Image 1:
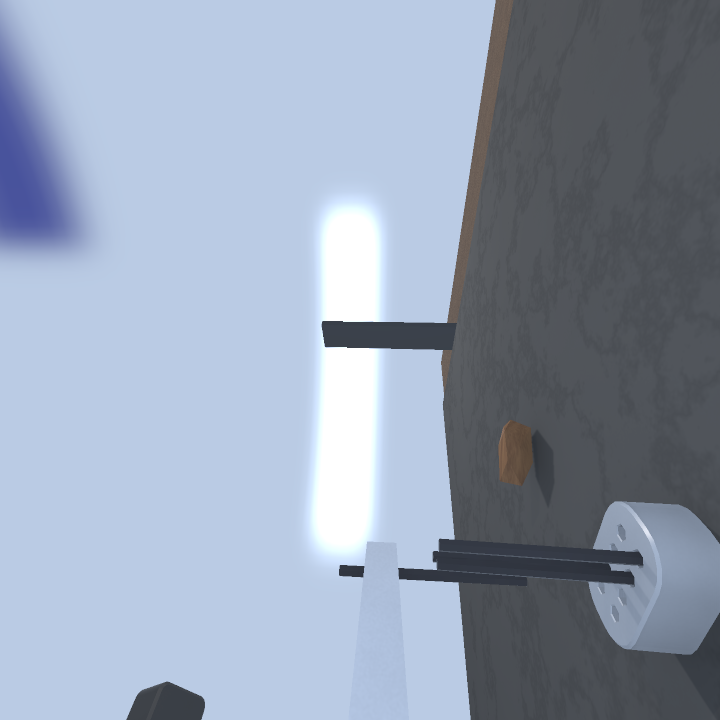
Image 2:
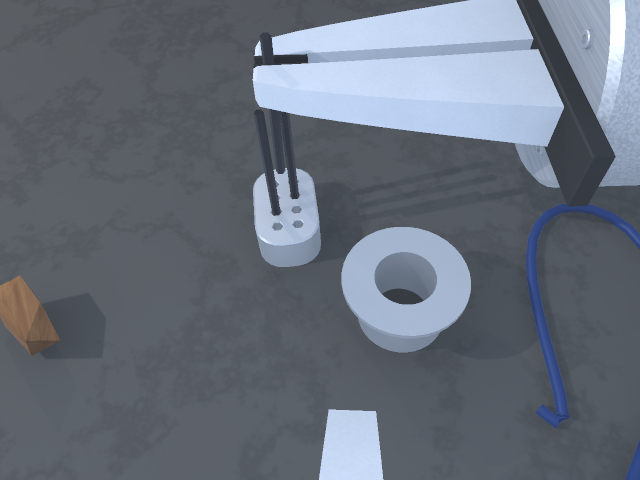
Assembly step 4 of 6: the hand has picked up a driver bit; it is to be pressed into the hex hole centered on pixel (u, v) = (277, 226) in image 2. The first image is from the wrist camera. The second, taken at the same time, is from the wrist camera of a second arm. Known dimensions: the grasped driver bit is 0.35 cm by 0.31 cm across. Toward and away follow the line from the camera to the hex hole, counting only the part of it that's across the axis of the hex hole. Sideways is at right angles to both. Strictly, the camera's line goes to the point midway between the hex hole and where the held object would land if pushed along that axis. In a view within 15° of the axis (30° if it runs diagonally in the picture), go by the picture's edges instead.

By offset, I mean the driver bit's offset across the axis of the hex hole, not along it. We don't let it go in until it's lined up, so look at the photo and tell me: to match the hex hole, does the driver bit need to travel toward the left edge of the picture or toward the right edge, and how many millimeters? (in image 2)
Toward the left edge, 4.8 mm

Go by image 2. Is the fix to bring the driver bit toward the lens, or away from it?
Toward the lens, 5.8 mm.

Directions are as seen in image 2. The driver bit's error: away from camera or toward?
Away from the camera.

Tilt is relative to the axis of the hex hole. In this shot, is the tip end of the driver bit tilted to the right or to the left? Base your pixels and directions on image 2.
It's tilted to the left.

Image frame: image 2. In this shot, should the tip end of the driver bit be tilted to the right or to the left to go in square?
It should be tilted to the right.
